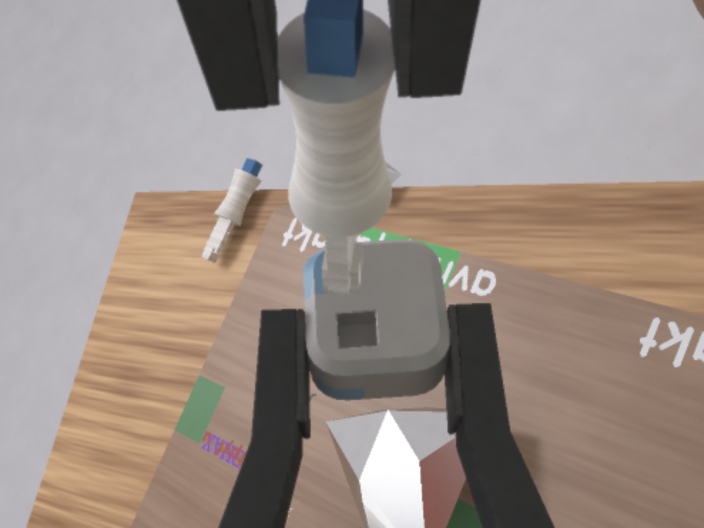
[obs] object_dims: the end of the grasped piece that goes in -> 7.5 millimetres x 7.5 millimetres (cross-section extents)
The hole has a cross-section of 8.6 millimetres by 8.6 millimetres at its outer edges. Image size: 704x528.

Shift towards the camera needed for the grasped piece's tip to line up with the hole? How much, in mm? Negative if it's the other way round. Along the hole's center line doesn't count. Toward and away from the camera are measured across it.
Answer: 7.1
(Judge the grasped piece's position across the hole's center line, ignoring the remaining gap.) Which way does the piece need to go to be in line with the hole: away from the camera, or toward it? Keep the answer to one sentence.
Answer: It needs to go toward the camera.
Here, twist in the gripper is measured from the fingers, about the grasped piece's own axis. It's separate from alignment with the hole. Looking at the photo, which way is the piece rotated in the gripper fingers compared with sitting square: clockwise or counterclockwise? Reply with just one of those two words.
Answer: clockwise
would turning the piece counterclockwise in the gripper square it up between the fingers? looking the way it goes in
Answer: yes
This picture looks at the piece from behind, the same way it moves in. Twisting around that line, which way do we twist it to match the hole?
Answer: Counterclockwise.
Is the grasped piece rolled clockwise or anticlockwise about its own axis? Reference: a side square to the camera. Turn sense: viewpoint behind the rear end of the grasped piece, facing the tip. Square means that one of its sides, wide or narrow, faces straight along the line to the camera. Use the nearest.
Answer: clockwise
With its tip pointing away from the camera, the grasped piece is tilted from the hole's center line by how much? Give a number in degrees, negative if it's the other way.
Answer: -2
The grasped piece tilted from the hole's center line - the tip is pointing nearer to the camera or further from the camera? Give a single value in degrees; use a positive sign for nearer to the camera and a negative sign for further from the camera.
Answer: 2
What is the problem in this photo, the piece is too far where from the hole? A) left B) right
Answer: A
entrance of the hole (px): (357, 329)
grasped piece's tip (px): (343, 279)
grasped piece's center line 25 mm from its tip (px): (341, 209)
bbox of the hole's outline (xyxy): [336, 310, 378, 347]
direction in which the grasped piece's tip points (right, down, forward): [-0.01, 0.51, 0.86]
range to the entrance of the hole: 20.3 cm
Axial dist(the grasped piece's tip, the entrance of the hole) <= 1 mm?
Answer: no
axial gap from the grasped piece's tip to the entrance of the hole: 9.7 mm
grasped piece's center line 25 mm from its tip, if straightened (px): (339, 212)
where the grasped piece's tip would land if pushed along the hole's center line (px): (344, 301)
